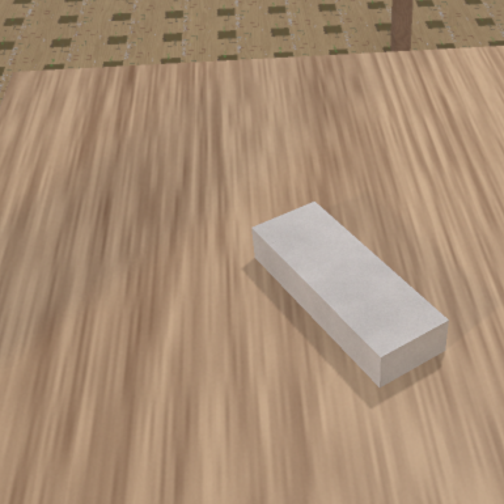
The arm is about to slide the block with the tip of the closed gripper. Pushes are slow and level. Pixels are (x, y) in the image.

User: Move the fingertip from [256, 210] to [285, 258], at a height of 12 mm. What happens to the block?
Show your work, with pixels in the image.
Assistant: In the image, it goes mostly down.
The center of mass is at [344, 286].
The push's line passes left of the center of mass.
Pushing down, left of the center of mass, turns it counterclockwise.
Answer: It slides, and turns counterclockwise by about 10° (seen from above).
